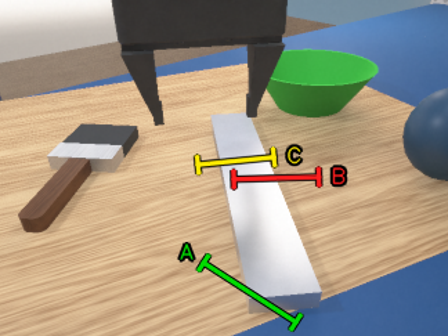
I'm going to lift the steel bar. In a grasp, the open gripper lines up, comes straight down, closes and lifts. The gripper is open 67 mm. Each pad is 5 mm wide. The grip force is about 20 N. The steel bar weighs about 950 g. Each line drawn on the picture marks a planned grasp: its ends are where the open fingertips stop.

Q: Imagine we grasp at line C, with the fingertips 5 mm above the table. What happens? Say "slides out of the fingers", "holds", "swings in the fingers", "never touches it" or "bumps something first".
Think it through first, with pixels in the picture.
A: Open fingertips: [197, 164] and [273, 157]
Way in: clear.
The fingers overlap it by 8 mm from their tips.
Width at the pads: 39 mm
Once gripped, the pads press on it head-on.
Weight: about 950 g
Center of mass: [248, 182], 39 mm horizontally from the middle of where it's gripped
That's more twist than the pads can resist.
Answer: swings in the fingers
